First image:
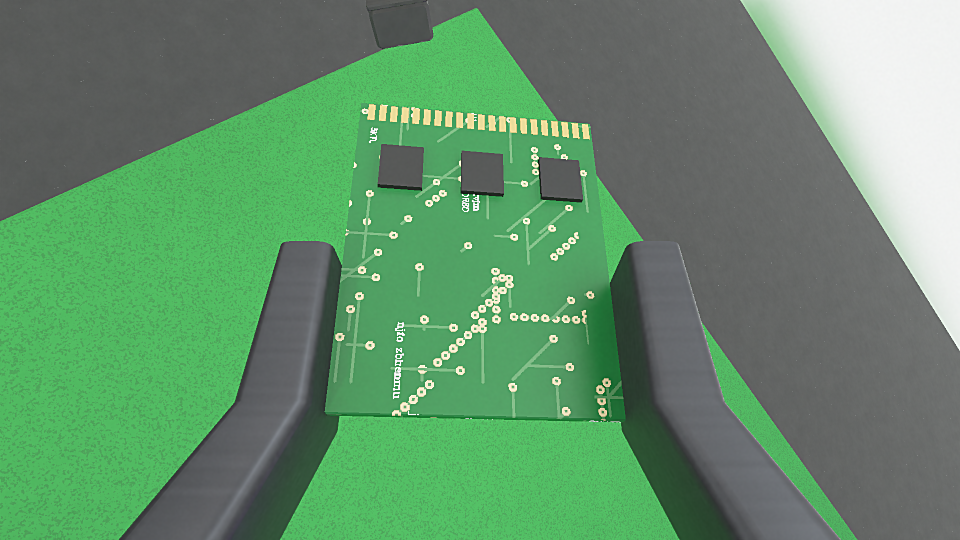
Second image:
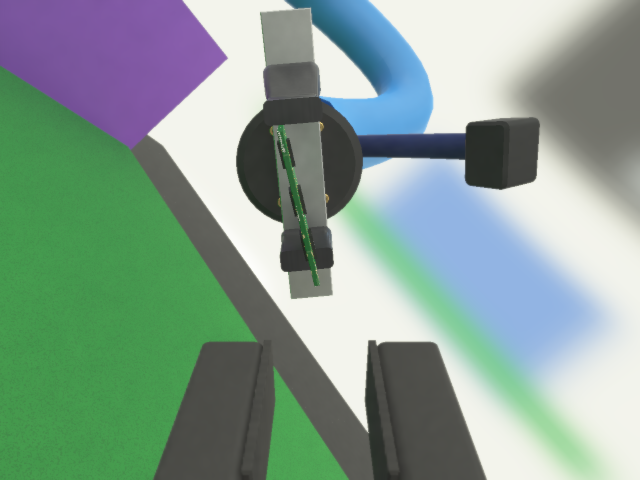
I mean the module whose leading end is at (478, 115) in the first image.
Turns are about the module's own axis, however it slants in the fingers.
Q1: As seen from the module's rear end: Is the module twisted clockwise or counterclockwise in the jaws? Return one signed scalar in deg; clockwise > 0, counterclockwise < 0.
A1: 8
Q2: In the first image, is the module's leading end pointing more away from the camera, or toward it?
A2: away
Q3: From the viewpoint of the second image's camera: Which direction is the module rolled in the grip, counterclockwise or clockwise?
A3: counterclockwise
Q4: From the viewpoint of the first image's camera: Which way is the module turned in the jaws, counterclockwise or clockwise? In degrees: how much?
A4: clockwise, 8°
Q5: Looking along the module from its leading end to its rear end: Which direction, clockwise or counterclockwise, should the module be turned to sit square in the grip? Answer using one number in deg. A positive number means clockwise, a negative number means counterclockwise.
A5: 8
